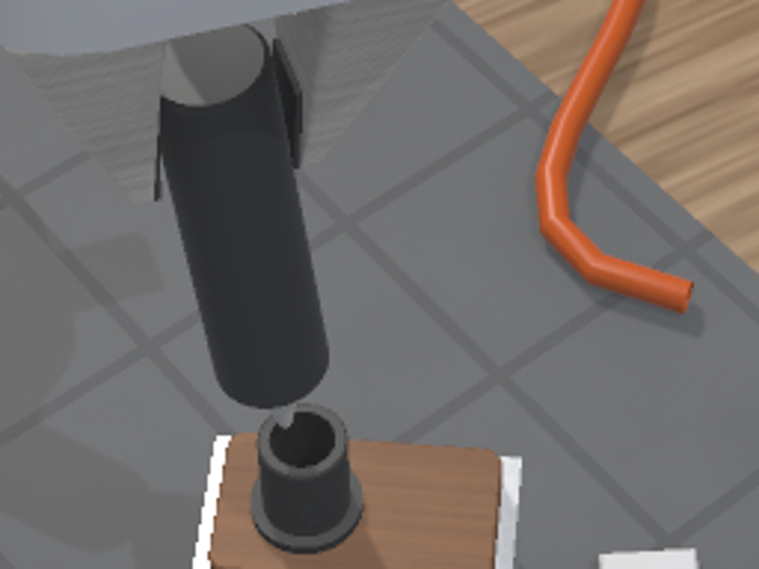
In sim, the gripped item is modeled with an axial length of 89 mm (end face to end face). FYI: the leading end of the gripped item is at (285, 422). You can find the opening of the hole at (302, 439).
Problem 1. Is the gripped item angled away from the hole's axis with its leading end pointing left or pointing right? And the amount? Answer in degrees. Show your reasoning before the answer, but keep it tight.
Leading end at (285, 422)
50 mm back along its center line: (243, 232)
If it were straight, that would be at (270, 229)
The difference has a component of 27.0 px left
At about 6.72 px/mm, that's 27.0 / 6.72 = 4.0 mm
Its rear end leans asin(4.0 / 50) = 5° that way, so its leading end points right
Final answer: 5° right
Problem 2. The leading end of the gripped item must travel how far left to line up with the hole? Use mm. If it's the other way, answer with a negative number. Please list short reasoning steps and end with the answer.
Leading end at (285, 422), hole at (302, 439)
Gap along the axis ≈ 3.0 mm
Pushed straight in, it lands at (286, 433)
Its miss has a component of 15.5 px left
Scale that way ≈ 6.15 px/mm
Offset = 15.5 / 6.15 = 2.5 mm
Final answer: -2.5
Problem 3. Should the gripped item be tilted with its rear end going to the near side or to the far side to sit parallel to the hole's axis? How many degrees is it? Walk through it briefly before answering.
Leading end at (285, 422)
50 mm back along its center line: (243, 232)
If it were straight, that would be at (270, 229)
The difference has a component of 0.0 px to the far side
At about 5.24 px/mm, that's 0.0 / 5.24 = 0.0 mm
Its rear end leans asin(0.0 / 50) = 0° that way
Final answer: 0°
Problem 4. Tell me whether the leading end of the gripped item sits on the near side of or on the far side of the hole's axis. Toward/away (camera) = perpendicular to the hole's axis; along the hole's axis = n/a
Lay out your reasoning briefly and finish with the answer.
Leading end at (285, 422), hole at (302, 439)
Gap along the axis ≈ 3.0 mm
Pushed straight in, it lands at (286, 433)
Its miss has a component of 7.7 px to the far side
Scale that way ≈ 5.12 px/mm
Offset = 7.7 / 5.12 = 1.5 mm
Final answer: Far side
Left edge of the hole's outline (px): (268, 442)
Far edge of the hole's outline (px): (300, 411)
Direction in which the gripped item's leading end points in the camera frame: [0.07, 0.69, 0.72]
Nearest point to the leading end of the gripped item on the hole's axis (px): (301, 428)
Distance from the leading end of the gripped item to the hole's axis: 2.9 mm
